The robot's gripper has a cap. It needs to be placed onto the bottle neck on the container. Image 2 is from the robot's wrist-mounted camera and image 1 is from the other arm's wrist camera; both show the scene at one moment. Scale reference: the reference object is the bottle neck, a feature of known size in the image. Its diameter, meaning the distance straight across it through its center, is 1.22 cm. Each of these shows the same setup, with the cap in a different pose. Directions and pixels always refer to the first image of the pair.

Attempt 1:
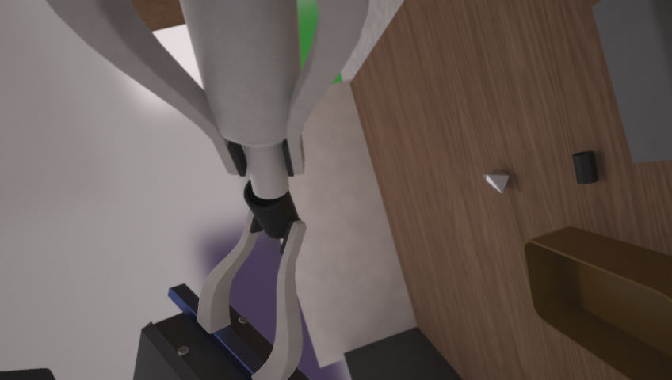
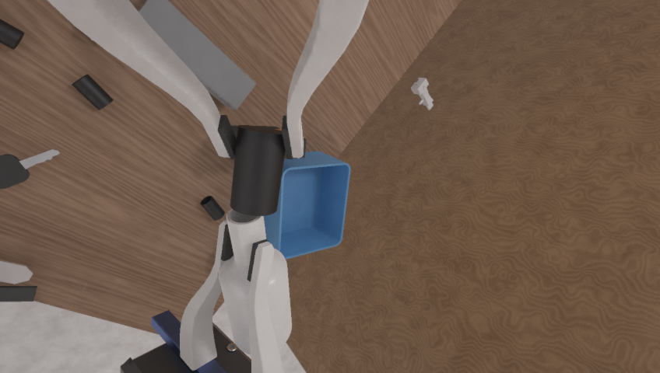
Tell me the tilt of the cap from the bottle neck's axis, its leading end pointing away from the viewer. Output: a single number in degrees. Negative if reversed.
-18
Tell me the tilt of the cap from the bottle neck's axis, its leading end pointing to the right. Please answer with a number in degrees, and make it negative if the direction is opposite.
-8
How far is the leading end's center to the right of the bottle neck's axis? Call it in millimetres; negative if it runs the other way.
-2.1
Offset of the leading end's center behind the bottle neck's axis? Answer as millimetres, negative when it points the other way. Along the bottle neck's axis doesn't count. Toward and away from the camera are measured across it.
2.7
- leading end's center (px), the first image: (265, 190)
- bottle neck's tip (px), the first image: (271, 187)

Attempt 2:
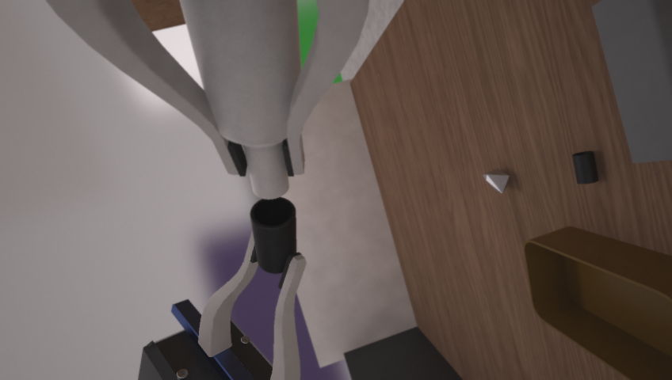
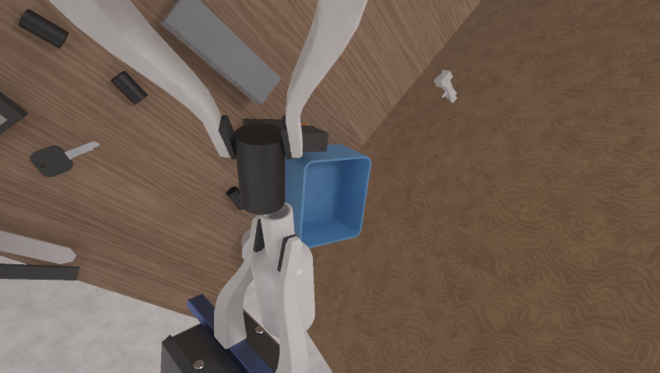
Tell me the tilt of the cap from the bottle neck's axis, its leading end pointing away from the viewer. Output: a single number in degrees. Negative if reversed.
-4
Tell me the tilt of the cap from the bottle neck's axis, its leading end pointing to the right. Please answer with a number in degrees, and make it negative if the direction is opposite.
3
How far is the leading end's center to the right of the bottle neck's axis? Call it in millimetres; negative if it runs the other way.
-0.7
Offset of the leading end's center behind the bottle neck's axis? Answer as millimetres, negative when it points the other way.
-4.7
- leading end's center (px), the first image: (273, 211)
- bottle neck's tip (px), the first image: (271, 187)

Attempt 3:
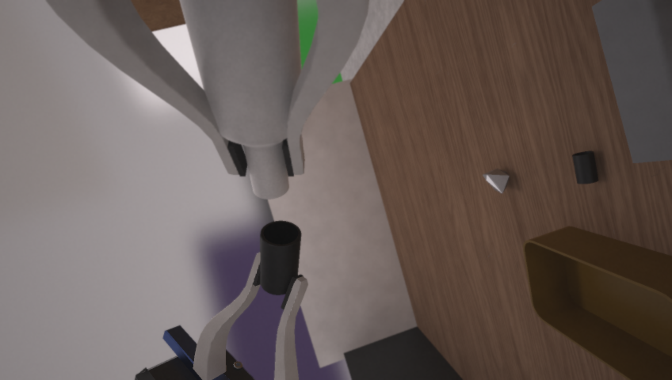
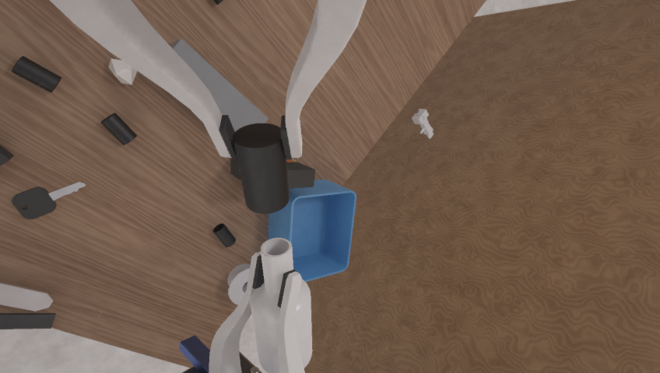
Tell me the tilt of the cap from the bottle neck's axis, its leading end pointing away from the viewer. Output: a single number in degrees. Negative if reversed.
6
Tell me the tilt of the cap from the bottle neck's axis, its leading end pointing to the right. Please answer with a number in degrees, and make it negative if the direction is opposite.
9
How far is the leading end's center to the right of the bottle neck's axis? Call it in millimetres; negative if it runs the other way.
0.9
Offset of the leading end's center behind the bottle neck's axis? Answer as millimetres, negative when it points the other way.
-1.3
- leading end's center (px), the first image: (281, 232)
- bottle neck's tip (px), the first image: (271, 187)

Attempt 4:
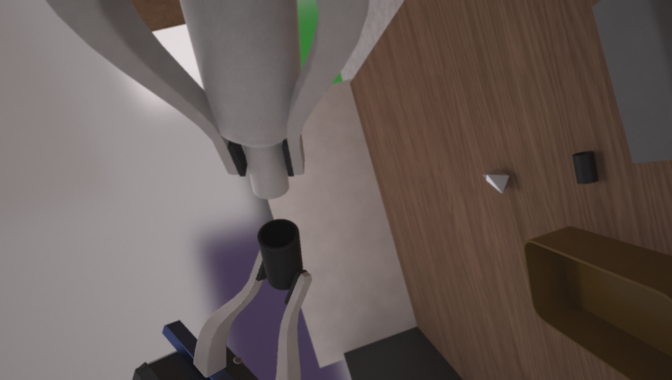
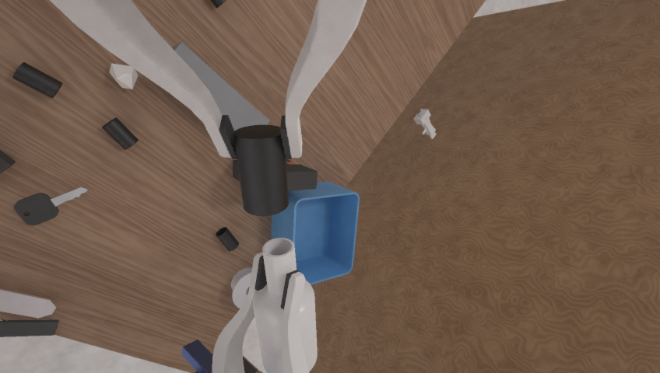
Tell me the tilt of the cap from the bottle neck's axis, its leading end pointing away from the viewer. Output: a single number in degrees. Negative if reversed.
-2
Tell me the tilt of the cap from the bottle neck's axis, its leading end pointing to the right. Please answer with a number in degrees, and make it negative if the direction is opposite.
0
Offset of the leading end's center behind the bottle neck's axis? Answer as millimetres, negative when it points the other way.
-3.0
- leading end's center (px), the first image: (278, 233)
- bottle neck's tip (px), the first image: (271, 187)

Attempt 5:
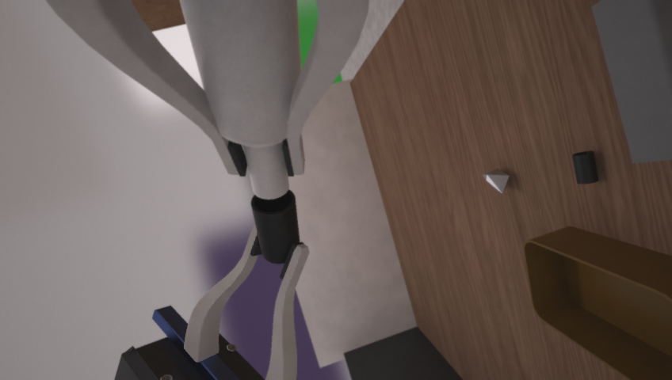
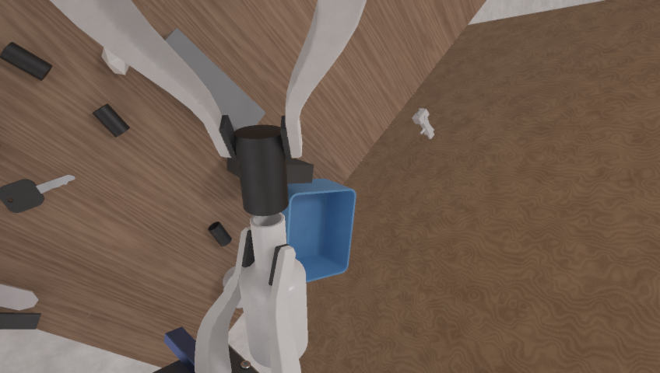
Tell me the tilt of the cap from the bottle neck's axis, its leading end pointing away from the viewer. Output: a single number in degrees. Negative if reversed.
0
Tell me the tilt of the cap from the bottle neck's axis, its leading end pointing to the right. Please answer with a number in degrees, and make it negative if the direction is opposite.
0
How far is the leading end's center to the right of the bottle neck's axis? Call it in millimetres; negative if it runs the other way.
0.0
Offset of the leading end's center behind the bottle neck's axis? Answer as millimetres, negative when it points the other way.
0.0
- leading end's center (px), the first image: (273, 199)
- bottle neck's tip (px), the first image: (271, 187)

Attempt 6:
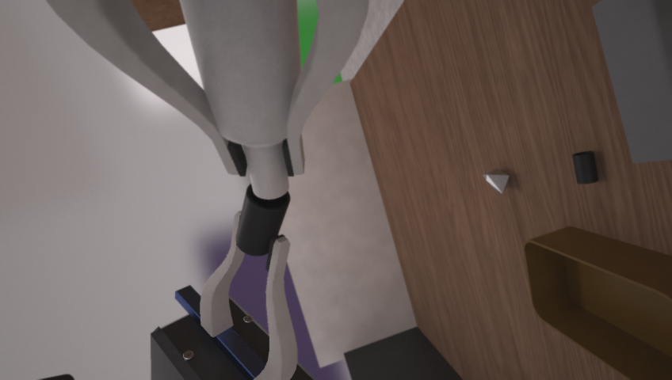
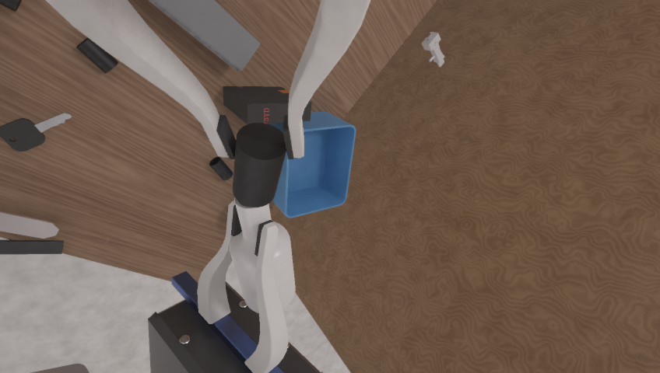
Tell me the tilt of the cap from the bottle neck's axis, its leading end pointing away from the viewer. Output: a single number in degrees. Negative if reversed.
-6
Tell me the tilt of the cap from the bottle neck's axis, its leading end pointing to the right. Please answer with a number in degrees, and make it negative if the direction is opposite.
18
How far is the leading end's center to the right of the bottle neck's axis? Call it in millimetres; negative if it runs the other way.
-1.1
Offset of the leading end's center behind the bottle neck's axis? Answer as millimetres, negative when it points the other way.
1.4
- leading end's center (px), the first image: (268, 194)
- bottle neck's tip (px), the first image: (271, 187)
